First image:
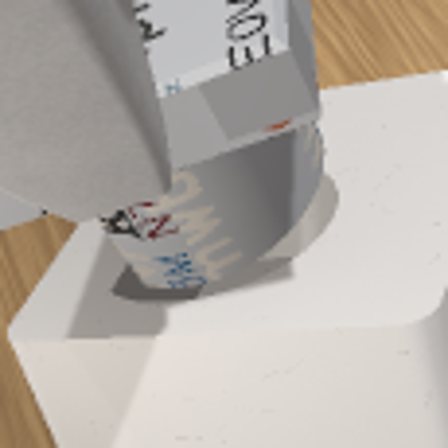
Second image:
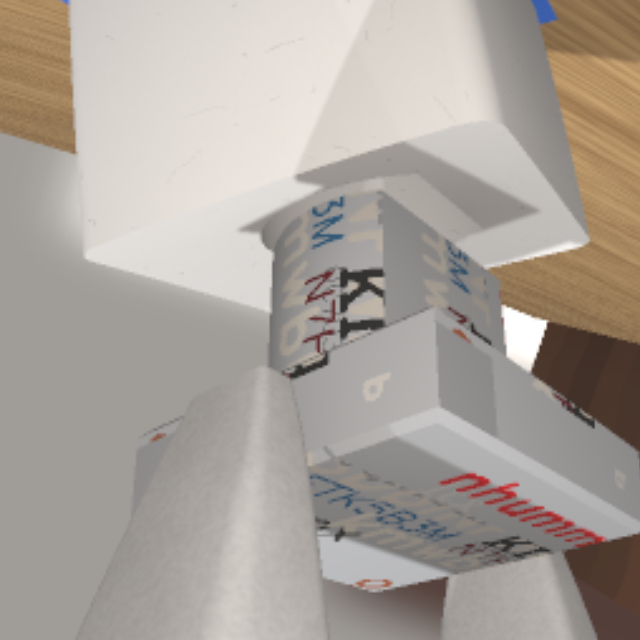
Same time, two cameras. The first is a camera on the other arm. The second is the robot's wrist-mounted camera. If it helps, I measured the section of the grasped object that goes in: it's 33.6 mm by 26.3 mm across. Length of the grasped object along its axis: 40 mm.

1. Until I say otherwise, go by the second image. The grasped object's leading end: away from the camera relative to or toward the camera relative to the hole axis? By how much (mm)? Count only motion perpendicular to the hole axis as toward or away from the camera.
1.2 mm away
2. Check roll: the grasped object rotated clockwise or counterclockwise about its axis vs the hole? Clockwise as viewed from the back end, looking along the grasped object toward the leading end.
counterclockwise
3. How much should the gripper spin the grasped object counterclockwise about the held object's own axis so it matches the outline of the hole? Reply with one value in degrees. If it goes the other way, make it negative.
-15
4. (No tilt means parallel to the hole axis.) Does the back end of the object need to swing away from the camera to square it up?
Yes
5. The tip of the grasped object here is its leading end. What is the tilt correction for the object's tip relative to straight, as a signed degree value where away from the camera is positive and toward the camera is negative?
-19°
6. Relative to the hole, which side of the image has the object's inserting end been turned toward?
Right
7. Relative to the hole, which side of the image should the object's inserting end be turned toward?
Left
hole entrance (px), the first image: (211, 228)
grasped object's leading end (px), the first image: (206, 188)
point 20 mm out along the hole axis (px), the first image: (171, 101)
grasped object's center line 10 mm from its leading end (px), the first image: (178, 141)
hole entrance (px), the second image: (384, 222)
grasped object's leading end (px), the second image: (390, 263)
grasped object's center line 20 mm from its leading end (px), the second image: (394, 387)
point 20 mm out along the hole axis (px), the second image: (406, 357)
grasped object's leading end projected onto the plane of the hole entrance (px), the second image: (384, 225)
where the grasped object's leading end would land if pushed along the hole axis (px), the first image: (217, 223)
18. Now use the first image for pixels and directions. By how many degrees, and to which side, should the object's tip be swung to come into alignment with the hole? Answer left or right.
10 degrees, left
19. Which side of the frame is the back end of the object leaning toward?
Left
